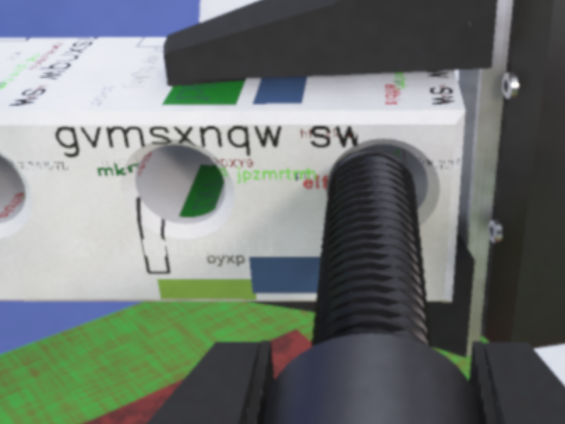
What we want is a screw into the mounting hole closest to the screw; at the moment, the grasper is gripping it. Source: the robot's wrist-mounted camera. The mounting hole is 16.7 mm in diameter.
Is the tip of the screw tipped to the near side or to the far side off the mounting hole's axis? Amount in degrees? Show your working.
Tip at [371, 186]
50 mm back along its center line: [371, 374]
If it were straight, that would be at [371, 375]
The difference has a component of 0.2 px to the near side
At about 5.98 px/mm, that's 0.2 / 5.98 = 0.0 mm
Its back end leans asin(0.0 / 50) = 0° that way
=> 0°

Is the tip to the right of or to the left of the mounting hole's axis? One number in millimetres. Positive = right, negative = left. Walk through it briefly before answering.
Tip at [371, 186], mounting hole at [382, 190]
Gap along the axis ≈ 0.2 mm
Pushed straight in, it lands at [371, 186]
Its miss has a component of 11.4 px left
Scale that way ≈ 5.51 px/mm
Offset = 11.4 / 5.51 = 2.1 mm
=> -2.1
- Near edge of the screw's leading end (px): [370, 150]
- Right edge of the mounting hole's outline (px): [428, 189]
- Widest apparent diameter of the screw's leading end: 80 px
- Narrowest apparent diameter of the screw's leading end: 70 px
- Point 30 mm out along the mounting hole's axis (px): [385, 287]
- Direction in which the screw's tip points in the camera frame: [0.02, -0.53, 0.85]
